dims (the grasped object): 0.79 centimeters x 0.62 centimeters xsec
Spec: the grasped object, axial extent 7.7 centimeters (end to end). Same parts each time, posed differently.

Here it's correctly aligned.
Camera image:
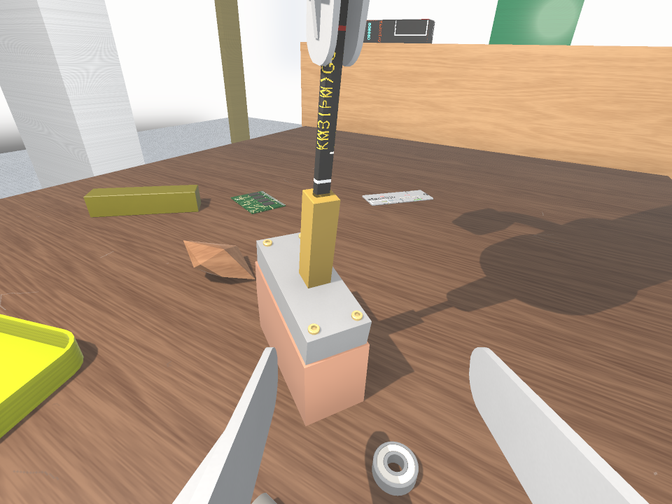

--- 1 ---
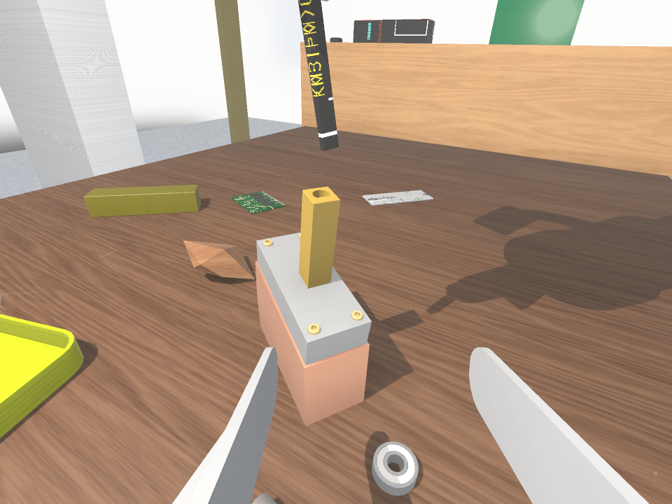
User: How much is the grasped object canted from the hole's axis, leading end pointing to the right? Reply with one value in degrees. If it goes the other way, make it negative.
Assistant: 13
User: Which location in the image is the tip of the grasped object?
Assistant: [329, 147]
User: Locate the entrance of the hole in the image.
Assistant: [321, 194]

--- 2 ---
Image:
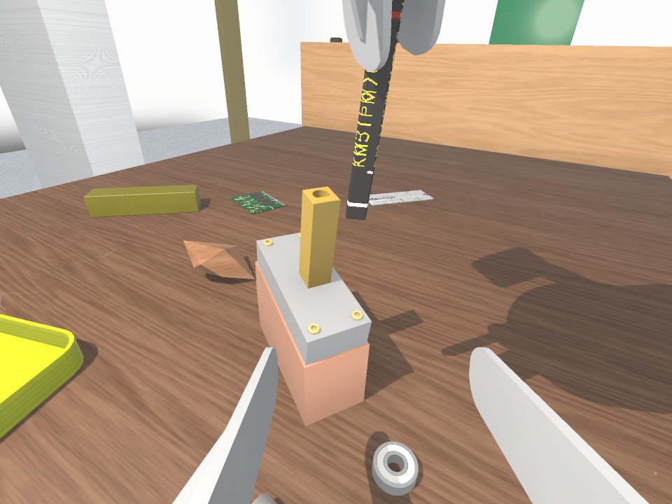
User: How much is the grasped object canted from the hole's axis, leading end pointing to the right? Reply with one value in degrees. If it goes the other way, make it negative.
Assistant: 0
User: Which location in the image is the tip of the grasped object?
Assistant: [355, 216]
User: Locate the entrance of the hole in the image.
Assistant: [321, 194]

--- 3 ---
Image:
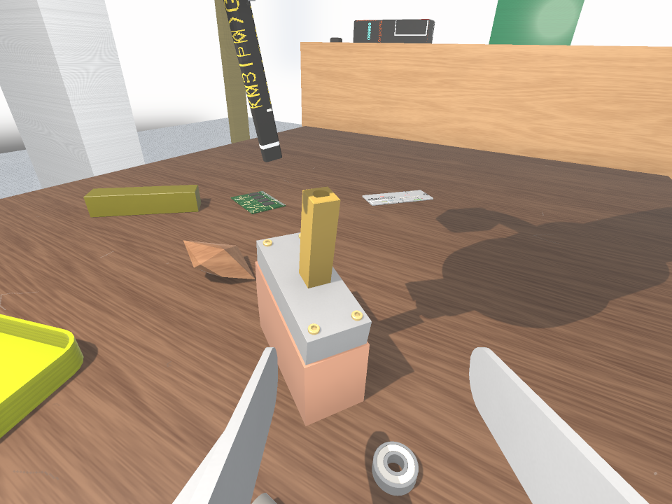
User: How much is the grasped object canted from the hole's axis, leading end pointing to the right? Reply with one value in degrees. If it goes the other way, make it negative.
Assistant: 11
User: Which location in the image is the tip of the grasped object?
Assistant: [272, 158]
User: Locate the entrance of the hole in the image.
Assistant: [321, 194]

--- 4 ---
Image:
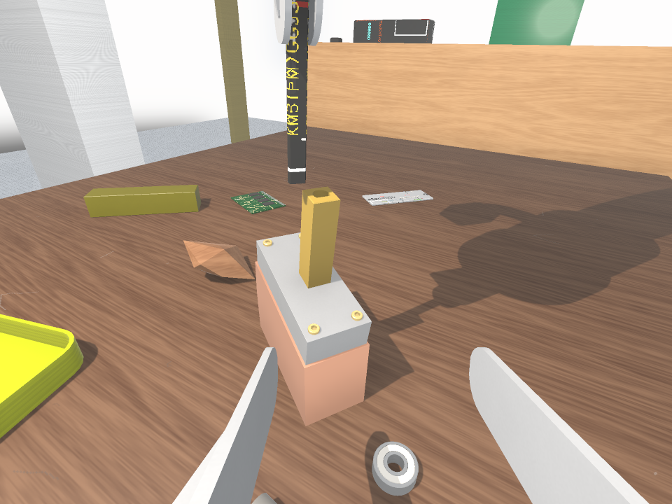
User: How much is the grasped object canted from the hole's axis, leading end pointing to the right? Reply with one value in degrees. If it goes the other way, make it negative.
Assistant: 2
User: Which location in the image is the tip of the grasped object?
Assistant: [296, 181]
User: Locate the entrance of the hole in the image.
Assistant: [321, 194]

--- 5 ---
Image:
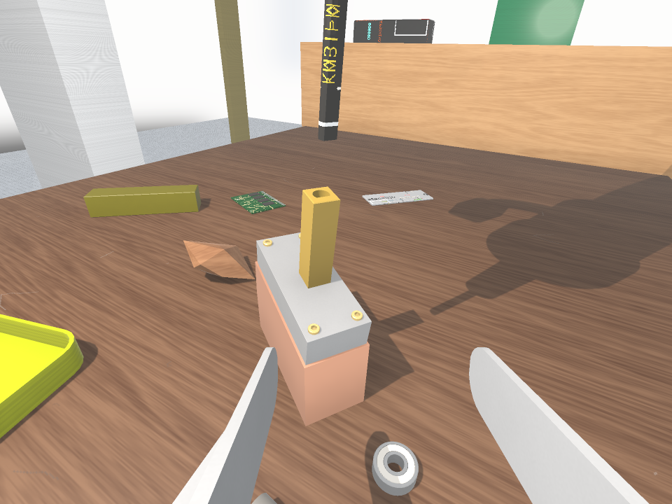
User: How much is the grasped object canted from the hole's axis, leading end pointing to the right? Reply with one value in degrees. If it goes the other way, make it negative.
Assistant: 1
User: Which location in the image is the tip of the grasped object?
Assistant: [327, 138]
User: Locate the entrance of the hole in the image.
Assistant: [321, 194]

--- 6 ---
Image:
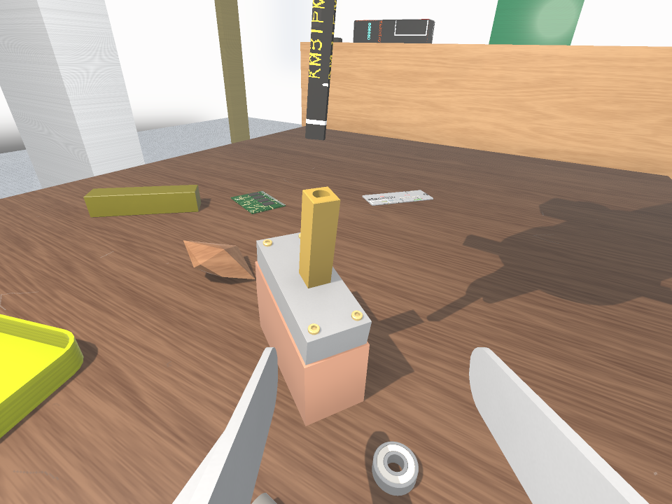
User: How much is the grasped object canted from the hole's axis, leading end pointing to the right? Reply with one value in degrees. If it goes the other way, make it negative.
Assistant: 0
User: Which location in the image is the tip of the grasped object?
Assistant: [315, 138]
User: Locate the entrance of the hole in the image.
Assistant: [321, 194]

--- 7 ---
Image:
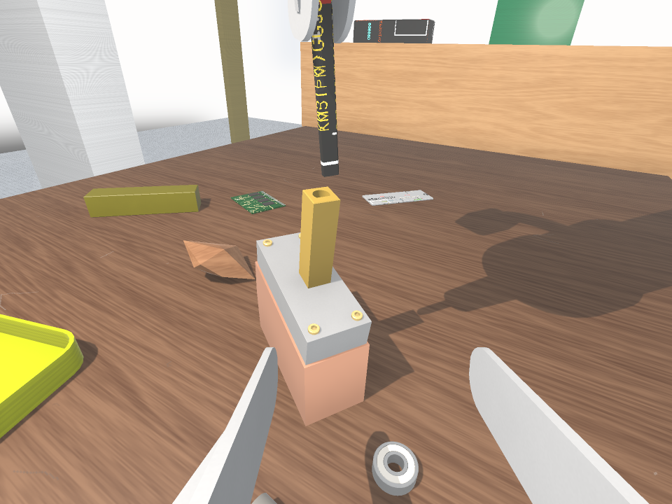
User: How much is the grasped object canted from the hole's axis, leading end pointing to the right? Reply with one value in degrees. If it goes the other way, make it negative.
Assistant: 8
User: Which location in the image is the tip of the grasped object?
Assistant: [330, 173]
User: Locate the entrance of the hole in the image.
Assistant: [321, 194]
